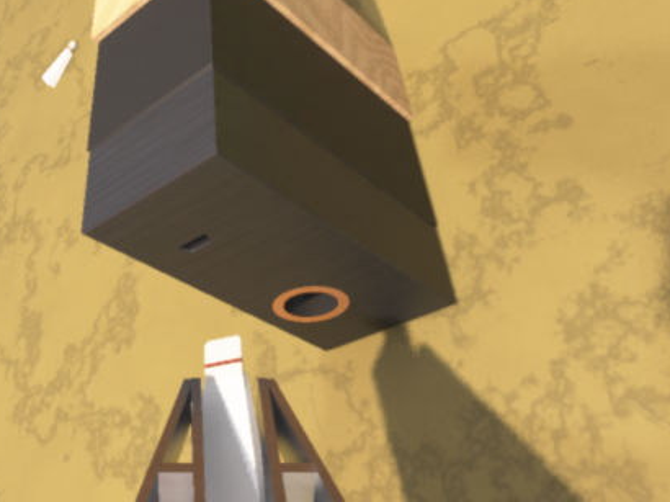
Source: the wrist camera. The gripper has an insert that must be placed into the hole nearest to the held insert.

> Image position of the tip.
(225, 340)
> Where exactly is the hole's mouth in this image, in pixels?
(196, 244)
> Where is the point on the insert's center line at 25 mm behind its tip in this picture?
(228, 485)
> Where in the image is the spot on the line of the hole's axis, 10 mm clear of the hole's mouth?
(197, 284)
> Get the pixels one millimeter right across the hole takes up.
4.5
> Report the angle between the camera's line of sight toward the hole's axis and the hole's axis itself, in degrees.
59°
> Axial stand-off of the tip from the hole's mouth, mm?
26 mm
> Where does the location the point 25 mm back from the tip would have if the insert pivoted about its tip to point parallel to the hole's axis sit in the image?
(231, 484)
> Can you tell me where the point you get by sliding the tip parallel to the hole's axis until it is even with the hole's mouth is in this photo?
(220, 222)
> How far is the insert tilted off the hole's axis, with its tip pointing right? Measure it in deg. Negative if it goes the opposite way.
+1
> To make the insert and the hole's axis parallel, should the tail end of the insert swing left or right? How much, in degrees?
right, 1°
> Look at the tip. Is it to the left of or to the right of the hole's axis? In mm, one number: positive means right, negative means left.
+5
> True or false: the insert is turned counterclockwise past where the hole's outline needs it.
False
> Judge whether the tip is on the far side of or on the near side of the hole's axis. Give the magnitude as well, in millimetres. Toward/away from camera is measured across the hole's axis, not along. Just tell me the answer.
near side, 9 mm
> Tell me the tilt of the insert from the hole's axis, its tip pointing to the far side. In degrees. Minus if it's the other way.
-2
